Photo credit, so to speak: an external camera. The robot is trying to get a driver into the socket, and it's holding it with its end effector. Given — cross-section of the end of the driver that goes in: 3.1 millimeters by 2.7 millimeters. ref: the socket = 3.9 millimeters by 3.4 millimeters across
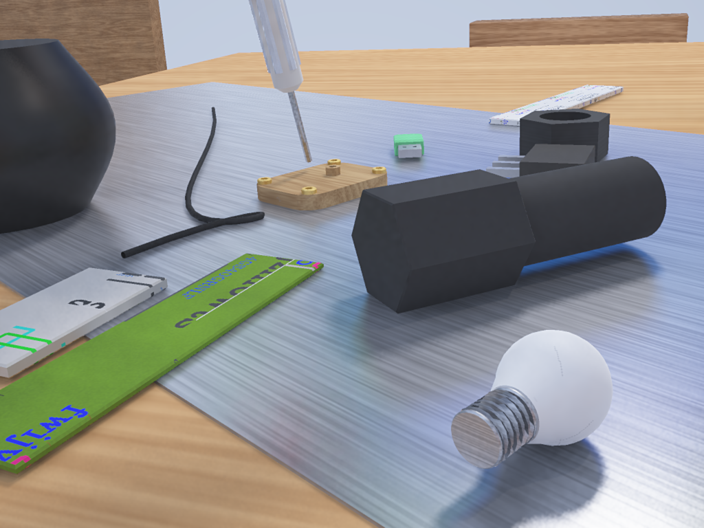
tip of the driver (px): (309, 161)
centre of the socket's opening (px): (332, 166)
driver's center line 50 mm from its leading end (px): (281, 57)
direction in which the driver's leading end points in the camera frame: [0.22, 0.86, 0.47]
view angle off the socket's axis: 77°
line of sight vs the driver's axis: 70°

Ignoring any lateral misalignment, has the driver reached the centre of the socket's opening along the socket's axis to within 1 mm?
yes
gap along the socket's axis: 0.0 cm
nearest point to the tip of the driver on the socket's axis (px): (332, 165)
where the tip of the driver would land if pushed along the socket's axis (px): (309, 162)

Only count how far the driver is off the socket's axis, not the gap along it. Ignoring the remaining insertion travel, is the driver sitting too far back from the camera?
Yes.

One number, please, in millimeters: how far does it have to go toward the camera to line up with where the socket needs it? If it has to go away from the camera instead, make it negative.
+11 mm

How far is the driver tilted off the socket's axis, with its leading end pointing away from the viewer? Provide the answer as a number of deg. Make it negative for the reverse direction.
+8

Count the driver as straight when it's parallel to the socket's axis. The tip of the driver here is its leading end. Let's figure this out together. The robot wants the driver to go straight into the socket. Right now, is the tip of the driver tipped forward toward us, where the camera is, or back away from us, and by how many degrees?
Back away from us, 8 degrees.

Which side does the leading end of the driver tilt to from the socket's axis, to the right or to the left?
right

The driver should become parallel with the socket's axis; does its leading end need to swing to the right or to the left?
left

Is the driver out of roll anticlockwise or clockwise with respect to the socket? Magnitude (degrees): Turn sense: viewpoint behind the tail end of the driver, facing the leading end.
Unclear from this view: somewhere between 48° clockwise and 21° anticlockwise. A closer look or another angle would help.
